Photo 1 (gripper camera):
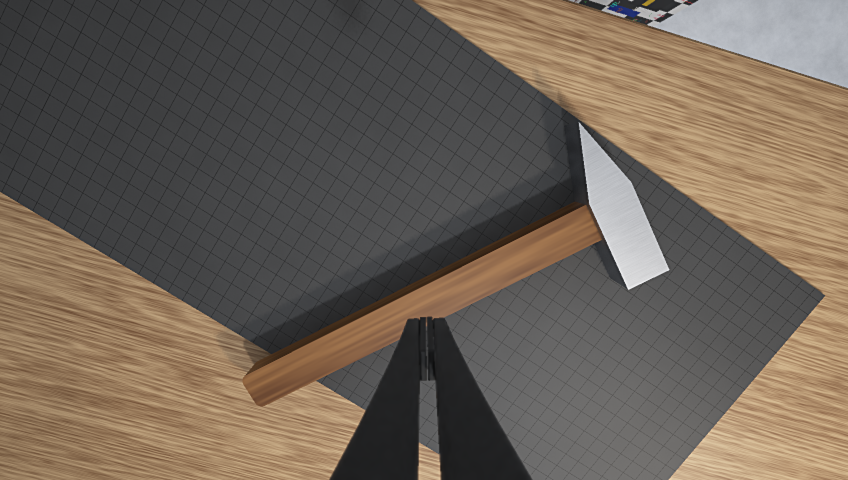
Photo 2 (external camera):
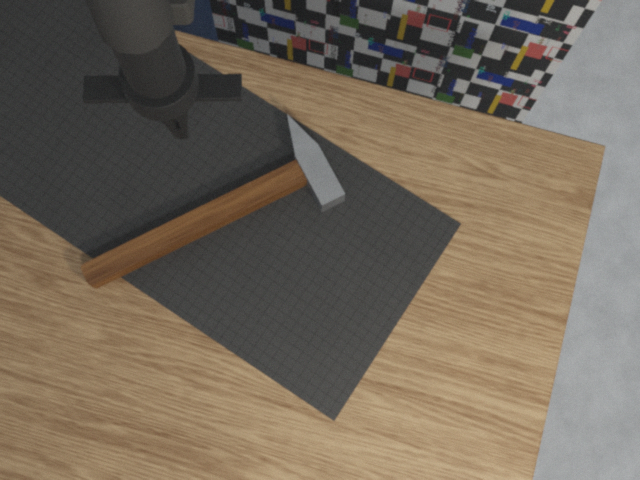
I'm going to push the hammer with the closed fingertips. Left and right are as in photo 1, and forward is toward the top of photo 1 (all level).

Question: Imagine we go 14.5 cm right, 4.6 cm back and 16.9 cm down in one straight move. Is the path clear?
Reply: No.
